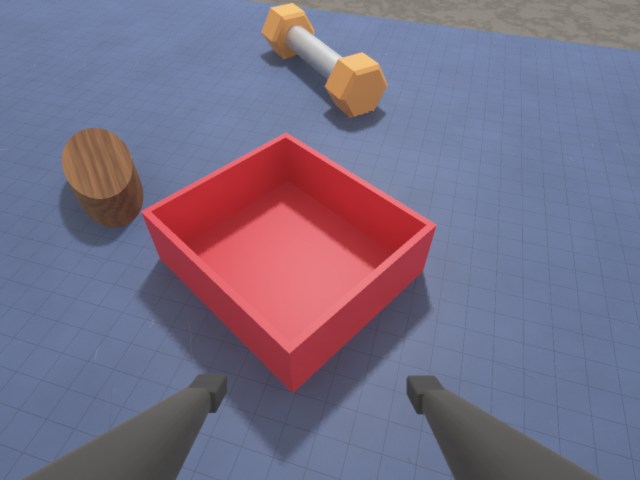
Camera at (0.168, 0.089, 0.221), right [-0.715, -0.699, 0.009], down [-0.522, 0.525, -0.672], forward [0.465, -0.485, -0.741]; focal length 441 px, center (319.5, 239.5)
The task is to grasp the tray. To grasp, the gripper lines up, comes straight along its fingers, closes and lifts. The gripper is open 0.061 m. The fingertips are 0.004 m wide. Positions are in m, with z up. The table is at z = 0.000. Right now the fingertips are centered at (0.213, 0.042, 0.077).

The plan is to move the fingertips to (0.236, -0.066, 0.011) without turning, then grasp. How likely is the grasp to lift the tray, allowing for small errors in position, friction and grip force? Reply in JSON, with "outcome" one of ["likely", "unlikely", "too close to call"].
{"outcome": "unlikely"}
